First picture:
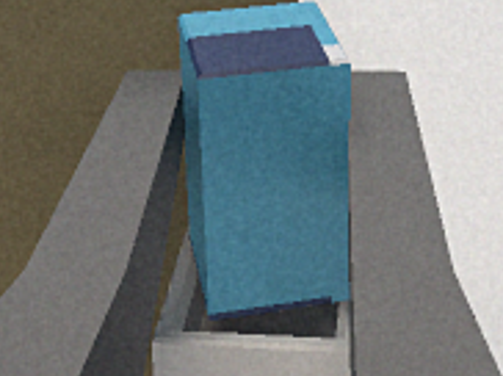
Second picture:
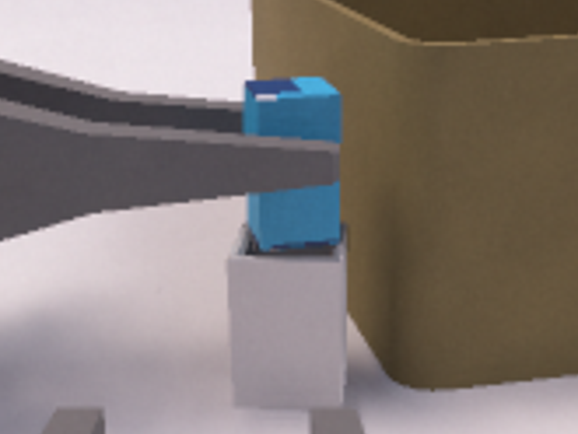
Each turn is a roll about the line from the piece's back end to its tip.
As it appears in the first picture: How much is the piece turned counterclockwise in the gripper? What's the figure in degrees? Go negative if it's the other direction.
14
